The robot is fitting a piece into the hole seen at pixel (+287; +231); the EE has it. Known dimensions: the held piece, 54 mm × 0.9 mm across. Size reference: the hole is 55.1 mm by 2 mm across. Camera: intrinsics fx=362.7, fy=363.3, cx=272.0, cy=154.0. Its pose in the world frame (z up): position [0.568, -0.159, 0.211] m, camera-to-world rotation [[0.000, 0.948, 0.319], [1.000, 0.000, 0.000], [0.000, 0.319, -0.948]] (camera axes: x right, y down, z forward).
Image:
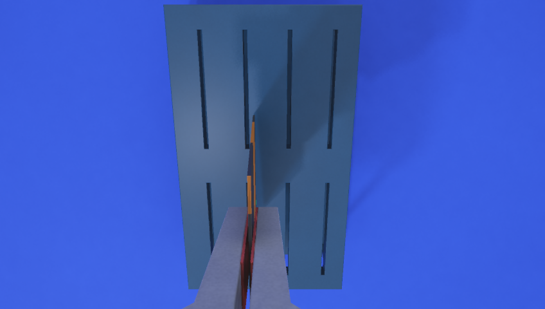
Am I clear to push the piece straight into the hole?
Not yet. Swing the piece's rear end 2° left and 2° away from the camera, pivoting on its leading end. Shift the piece 16.8 mm right and 35.7 mm away from the camera. Then push it straight in.
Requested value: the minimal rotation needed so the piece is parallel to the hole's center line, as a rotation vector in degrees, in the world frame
[2, 2, 0]
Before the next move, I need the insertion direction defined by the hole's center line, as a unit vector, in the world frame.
[0.00, 0.00, -1.00]
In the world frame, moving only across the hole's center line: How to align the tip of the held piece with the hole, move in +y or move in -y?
+y
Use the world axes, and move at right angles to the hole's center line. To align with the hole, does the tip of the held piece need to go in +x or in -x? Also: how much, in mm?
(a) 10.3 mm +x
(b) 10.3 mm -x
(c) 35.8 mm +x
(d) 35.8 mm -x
c
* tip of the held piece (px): (254, 169)
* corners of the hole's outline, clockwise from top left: (285, 183), (289, 183), (288, 274), (284, 274)
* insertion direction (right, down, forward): [0.00, -0.32, 0.95]
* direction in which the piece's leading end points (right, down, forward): [-0.04, -0.28, 0.96]
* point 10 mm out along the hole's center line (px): (287, 241)
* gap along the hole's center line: 2.3 mm
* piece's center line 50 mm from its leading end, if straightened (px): (248, 219)
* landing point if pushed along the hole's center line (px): (254, 167)
